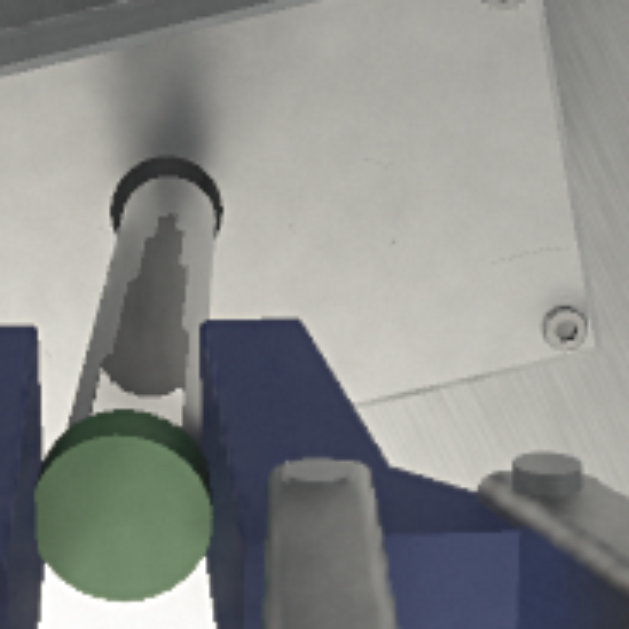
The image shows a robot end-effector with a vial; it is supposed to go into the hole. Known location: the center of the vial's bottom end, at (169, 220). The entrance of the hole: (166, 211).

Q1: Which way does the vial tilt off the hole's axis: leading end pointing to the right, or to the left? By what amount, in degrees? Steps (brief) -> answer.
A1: Leading end at (169, 220)
50 mm back along its center line: (151, 332)
If it were straight, that would be at (184, 306)
The difference has a component of 32.9 px to the left
At about 8.87 px/mm, that's 32.9 / 8.87 = 3.7 mm
Its tail end leans asin(3.7 / 50) = 4° that way, so its leading end points to the right
Answer: Right, 4°
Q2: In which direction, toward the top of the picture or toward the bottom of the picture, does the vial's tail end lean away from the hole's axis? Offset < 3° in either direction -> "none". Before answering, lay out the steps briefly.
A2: Leading end at (169, 220)
50 mm back along its center line: (151, 332)
If it were straight, that would be at (184, 306)
The difference has a component of 26.4 px toward the bottom of the picture
At about 8.61 px/mm, that's 26.4 / 8.61 = 3.1 mm
Its tail end leans asin(3.1 / 50) = 4° that way, so its leading end points toward the top of the picture
Answer: Down
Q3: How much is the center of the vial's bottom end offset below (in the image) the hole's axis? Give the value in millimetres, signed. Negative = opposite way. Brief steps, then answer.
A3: Leading end at (169, 220), hole at (166, 211)
Gap along the axis ≈ 8.6 mm
Pushed straight in, it lands at (167, 209)
Its miss has a component of 2.7 px toward the top of the picture
Scale that way ≈ 6.86 px/mm
Offset = 2.7 / 6.86 = 0.4 mm
Answer: -0.4
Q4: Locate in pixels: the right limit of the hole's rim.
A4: (222, 211)
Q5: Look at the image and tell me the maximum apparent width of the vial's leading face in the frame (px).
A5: 84 px
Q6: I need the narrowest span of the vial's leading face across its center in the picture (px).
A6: 81 px
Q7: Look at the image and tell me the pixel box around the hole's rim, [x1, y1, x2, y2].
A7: [110, 156, 222, 266]
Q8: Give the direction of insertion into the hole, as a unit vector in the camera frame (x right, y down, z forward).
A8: [-0.04, -0.27, 0.96]
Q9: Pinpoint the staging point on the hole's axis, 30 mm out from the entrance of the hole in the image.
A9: (174, 255)
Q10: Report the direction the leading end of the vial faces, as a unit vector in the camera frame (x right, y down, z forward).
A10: [0.03, -0.33, 0.94]
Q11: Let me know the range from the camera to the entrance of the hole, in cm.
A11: 25.9 cm
